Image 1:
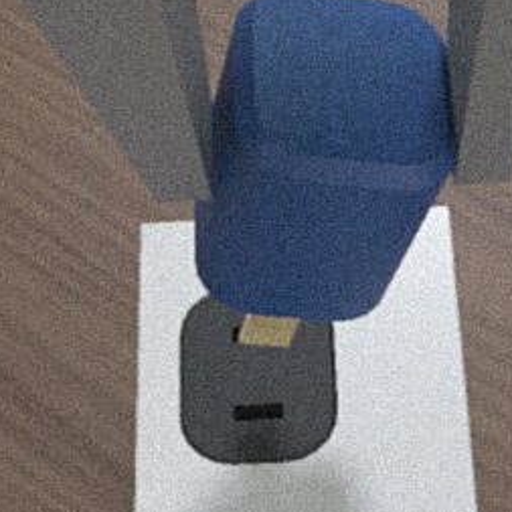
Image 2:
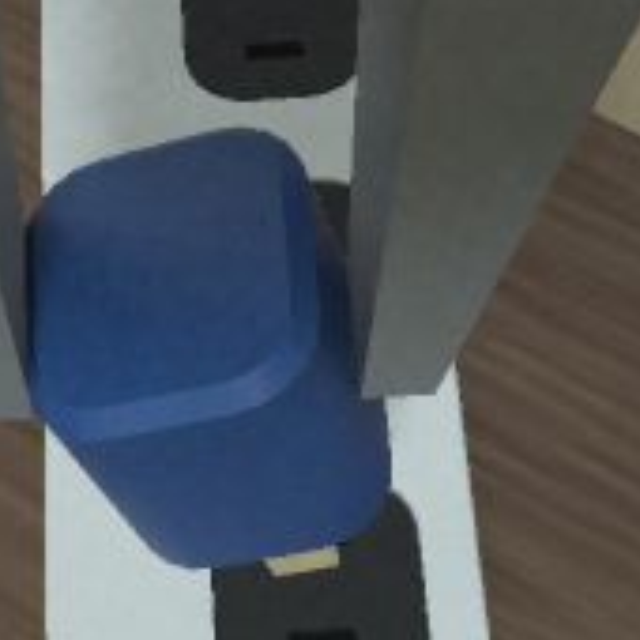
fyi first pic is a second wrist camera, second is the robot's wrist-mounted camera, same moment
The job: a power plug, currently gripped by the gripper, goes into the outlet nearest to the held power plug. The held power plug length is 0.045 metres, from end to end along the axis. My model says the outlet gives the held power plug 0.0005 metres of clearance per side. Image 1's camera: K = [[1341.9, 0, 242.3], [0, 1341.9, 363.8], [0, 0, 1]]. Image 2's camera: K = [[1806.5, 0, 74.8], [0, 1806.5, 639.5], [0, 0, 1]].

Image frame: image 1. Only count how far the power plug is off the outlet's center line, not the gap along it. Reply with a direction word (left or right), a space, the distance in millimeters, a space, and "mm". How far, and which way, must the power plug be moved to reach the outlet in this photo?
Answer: left 2 mm
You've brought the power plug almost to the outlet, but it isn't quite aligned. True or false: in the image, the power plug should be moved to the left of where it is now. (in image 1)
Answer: True
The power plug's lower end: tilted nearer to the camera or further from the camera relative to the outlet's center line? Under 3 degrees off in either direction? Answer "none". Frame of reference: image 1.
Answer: none
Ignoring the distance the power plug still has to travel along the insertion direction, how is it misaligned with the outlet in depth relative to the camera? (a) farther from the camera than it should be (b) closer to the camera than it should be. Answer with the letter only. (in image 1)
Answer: a
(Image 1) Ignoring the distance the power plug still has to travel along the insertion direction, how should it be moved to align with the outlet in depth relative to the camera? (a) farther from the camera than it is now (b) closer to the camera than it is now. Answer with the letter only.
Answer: b
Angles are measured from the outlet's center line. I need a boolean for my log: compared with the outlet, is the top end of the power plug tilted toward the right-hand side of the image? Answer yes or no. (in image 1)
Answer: yes
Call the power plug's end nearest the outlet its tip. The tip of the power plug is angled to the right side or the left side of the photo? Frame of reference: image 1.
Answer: It is angled to the left side.
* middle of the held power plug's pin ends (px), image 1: (262, 299)
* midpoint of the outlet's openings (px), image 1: (257, 372)
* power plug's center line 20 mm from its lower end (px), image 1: (295, 214)
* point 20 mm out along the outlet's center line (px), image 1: (245, 309)
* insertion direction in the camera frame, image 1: [0.09, 0.42, 0.90]
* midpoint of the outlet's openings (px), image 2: (317, 588)
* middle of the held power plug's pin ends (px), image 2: (302, 506)
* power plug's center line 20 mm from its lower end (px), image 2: (247, 416)
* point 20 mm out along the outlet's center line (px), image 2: (324, 497)
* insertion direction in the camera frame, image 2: [0.09, 0.42, 0.90]
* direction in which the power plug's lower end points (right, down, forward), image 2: [0.36, 0.34, 0.87]
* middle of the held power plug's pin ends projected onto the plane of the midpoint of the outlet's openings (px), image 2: (297, 598)
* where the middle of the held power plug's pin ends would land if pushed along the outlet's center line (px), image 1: (272, 364)
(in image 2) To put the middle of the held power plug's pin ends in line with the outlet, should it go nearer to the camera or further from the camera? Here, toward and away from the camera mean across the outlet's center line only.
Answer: further
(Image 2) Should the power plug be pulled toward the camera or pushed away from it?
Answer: pushed
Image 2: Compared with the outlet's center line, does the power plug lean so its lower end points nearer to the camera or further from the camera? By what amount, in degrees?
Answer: 6 degrees further
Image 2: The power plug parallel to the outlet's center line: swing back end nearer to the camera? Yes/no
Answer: no
